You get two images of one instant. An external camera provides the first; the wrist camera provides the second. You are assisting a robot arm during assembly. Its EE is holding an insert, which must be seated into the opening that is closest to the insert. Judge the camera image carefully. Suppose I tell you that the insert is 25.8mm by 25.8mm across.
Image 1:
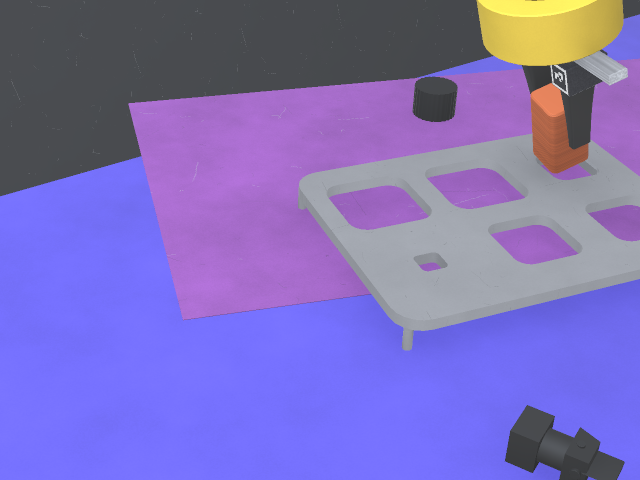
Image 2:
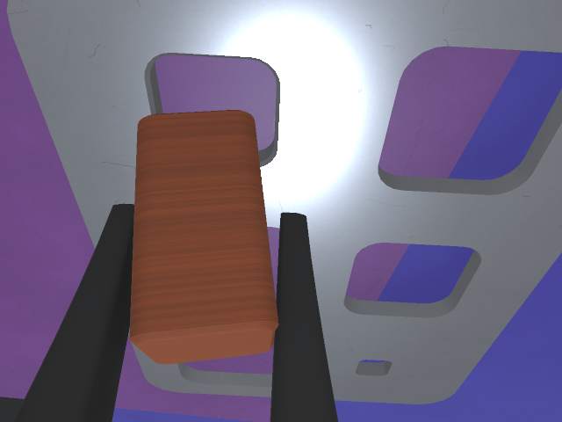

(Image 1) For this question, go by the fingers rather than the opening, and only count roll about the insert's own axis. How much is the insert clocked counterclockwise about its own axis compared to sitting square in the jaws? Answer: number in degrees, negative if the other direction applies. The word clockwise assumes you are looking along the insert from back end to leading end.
-1
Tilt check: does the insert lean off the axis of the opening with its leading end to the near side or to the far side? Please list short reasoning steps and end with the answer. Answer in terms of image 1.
If it were straight, the insert would be seen about 63° from end-on
It's seen about 45° from end-on
Its back end leans 63 - 45 = 18° to the near side, so its leading end points to the far side
Answer: Far side
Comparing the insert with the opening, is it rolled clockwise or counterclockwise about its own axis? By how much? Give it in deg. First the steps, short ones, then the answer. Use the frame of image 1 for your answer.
Across its leading end, its midline runs from (543, 163) to (577, 147)
Matched to the opening, that would run from (543, 163) to (577, 147)
So it's rolled about 0°
Answer: 0°
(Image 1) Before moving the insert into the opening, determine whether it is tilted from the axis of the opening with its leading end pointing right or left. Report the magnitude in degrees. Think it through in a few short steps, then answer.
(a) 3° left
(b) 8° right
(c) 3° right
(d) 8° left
Leading end at (560, 155)
30 mm back along its center line: (559, 118)
If it were straight, that would be at (568, 110)
The difference has a component of 7.2 px left
At about 1.76 px/mm, that's 7.2 / 1.76 = 4.1 mm
Its back end leans asin(4.1 / 30) = 8° that way, so its leading end points right
Answer: b
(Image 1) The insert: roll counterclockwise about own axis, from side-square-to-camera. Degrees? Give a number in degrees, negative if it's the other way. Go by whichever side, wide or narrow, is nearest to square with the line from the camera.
32
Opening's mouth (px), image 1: (567, 165)
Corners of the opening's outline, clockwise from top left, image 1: (533, 157), (573, 150), (601, 172), (560, 180)
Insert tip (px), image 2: (201, 144)
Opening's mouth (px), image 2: (215, 116)
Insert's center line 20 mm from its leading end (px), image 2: (204, 217)
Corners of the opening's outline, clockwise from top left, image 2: (144, 55), (277, 62), (273, 166), (163, 160)
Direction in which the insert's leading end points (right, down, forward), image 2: [-0.12, -0.88, 0.46]
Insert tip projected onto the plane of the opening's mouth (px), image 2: (204, 129)
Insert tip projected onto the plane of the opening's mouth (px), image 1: (558, 164)
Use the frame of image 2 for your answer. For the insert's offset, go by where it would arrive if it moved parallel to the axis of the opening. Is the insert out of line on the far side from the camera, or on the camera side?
On the far side from the camera, 4.6 mm.
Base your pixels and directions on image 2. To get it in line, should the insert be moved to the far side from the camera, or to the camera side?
To the camera side, 4.6 mm.
